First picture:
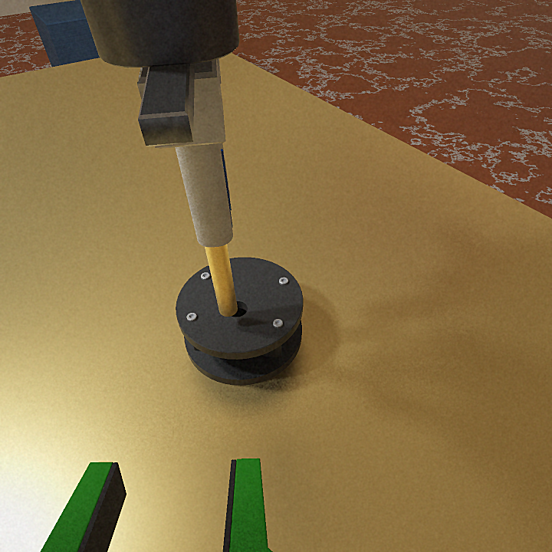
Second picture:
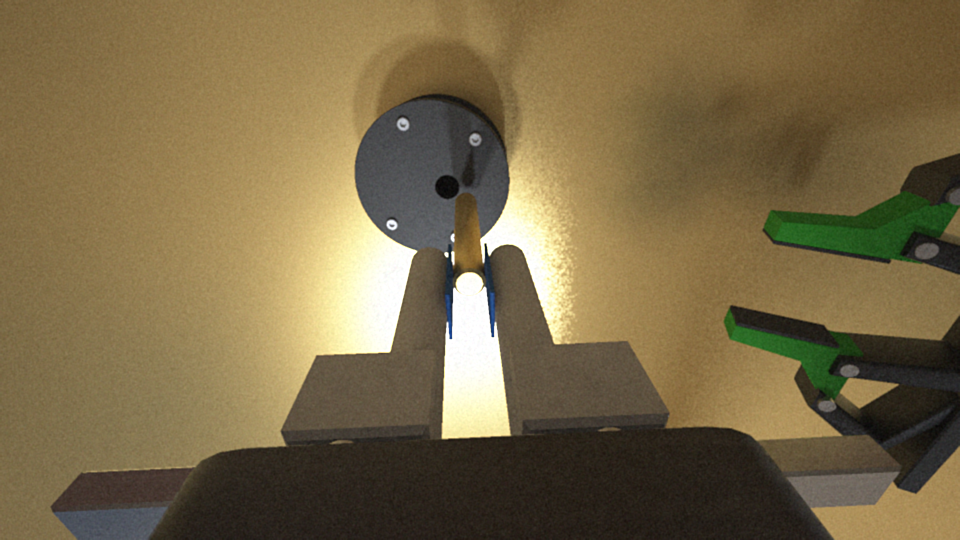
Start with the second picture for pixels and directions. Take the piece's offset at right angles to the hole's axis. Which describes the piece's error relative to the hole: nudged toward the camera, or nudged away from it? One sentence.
It's nudged away from the camera.

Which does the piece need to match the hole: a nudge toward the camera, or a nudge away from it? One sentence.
It needs a nudge toward the camera.

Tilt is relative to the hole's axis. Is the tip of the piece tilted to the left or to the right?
The tip is tilted to the left.

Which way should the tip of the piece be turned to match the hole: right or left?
Right

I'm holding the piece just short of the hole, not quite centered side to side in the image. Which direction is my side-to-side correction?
Leftward.

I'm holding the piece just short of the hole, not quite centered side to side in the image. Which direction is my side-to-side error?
Rightward.

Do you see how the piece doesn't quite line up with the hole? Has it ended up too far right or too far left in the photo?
It's ended up too far right.
